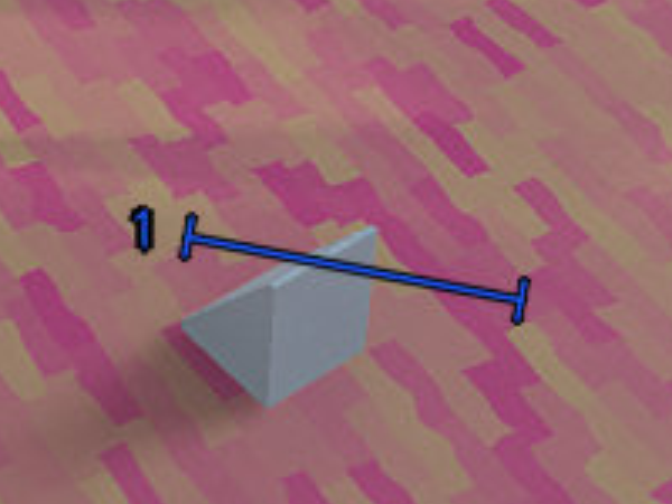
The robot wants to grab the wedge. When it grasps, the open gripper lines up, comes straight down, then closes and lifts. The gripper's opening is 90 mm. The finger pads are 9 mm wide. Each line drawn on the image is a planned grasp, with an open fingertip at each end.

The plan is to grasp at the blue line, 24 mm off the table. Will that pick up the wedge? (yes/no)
no
